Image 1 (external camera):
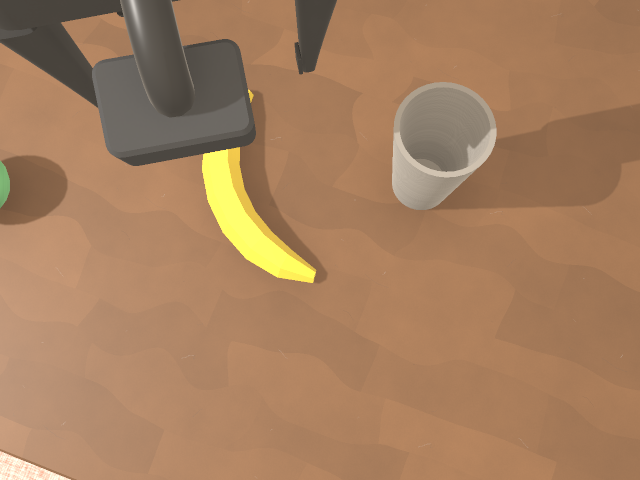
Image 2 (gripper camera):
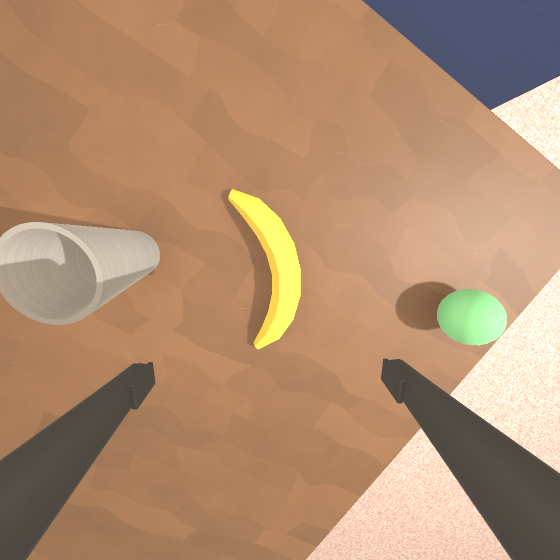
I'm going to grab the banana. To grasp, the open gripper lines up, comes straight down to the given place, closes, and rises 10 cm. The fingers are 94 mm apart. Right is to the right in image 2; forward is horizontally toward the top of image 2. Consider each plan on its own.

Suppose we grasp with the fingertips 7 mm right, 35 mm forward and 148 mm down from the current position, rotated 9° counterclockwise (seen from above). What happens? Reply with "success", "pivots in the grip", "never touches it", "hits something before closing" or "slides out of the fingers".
success

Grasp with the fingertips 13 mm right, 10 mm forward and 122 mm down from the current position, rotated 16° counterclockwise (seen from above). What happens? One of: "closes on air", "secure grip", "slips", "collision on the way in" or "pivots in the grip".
closes on air

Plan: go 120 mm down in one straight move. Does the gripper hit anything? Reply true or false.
false

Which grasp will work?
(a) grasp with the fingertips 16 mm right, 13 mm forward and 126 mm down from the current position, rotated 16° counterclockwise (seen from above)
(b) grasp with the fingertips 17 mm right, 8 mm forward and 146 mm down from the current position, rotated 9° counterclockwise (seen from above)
(b)

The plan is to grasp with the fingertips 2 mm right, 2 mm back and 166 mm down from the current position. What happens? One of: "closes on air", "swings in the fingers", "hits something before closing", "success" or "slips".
hits something before closing

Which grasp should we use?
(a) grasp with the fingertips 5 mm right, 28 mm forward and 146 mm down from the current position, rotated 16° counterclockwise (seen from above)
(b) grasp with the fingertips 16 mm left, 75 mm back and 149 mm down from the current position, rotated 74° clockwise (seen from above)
(a)
